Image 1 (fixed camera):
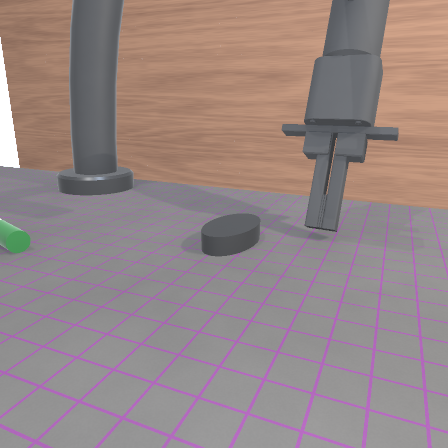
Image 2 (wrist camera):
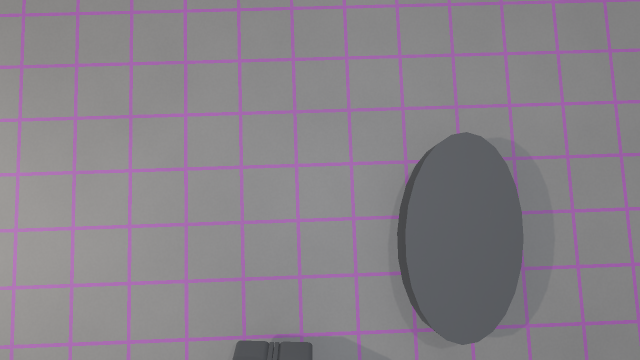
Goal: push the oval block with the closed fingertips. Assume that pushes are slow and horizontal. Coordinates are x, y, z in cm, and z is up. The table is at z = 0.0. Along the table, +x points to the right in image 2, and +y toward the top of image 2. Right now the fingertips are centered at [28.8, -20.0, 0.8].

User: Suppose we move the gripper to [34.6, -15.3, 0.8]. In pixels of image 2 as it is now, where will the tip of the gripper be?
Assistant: [454, 206]

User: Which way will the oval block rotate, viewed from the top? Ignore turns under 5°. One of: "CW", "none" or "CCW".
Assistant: CW
